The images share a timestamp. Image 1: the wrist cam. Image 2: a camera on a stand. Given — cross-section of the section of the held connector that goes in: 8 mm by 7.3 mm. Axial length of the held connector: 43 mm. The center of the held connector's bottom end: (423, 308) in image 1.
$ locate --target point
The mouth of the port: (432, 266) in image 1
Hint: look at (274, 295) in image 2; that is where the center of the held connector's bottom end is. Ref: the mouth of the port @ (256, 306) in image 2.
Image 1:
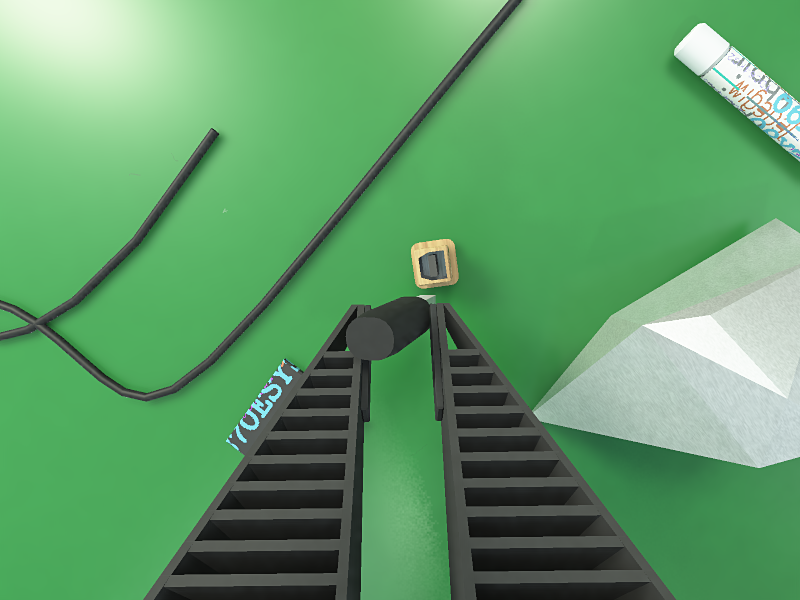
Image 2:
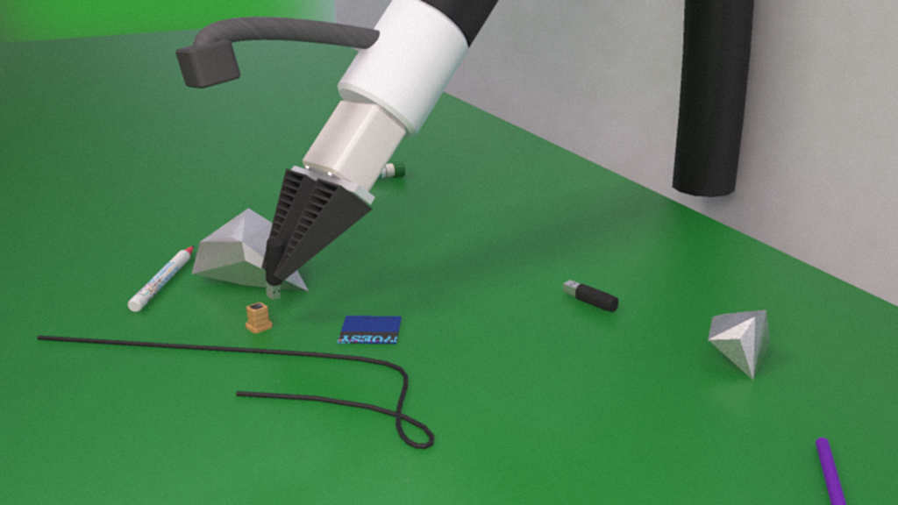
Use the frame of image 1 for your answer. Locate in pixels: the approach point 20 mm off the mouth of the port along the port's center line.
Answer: (428, 270)

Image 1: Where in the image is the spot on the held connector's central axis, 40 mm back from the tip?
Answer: (374, 336)

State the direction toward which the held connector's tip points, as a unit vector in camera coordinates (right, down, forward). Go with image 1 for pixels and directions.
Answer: [0.32, -0.15, 0.93]

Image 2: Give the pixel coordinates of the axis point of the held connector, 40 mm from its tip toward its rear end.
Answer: (274, 245)

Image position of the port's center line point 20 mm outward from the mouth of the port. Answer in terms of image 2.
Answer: (253, 279)

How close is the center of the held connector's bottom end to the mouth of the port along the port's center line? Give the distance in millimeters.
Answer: 5.5 mm

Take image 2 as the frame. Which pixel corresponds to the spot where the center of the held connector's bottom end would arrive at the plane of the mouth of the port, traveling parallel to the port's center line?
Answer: (274, 303)

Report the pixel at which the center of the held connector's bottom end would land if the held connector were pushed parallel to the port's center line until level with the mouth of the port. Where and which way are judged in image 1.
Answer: (425, 305)

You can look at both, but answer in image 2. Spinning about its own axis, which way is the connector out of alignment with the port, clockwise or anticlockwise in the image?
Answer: It's out clockwise.

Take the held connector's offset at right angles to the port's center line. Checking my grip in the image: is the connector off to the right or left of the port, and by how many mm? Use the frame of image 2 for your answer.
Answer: Right, 12.0 mm

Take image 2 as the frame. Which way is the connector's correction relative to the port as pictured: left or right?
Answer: Left

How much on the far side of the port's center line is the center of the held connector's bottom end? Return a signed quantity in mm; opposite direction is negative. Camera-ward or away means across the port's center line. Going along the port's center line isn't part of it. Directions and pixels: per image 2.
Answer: 2.1

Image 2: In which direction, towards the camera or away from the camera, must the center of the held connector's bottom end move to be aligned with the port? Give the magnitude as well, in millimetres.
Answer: Towards, 2.1 mm

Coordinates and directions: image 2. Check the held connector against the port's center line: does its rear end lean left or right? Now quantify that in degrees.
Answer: Right, 5°

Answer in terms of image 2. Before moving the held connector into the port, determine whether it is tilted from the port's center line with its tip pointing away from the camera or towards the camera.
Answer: Away

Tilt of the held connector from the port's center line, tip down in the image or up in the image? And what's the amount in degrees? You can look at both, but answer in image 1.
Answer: Up, 1°

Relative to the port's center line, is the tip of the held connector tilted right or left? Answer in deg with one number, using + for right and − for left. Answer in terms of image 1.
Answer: 11
